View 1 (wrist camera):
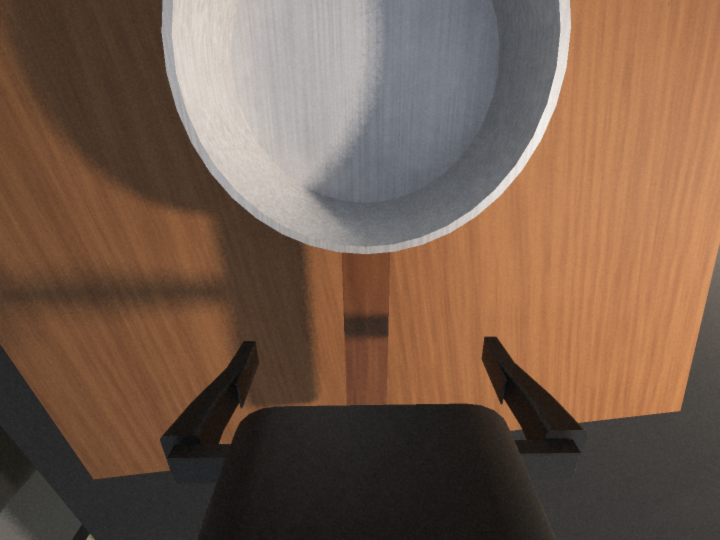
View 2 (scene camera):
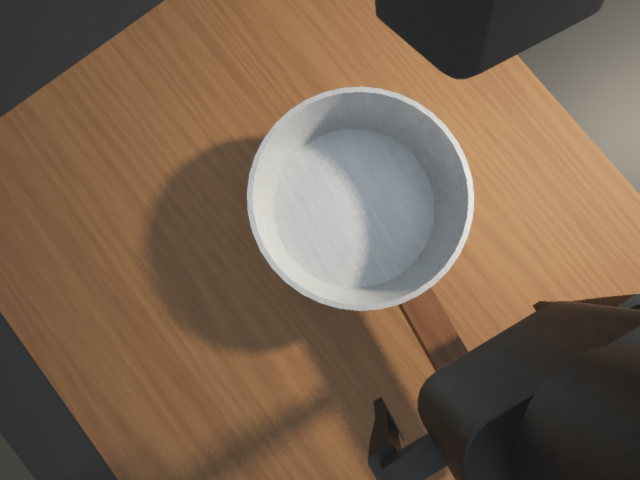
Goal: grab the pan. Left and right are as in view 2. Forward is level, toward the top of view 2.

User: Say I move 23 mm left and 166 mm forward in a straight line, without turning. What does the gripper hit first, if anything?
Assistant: Nothing
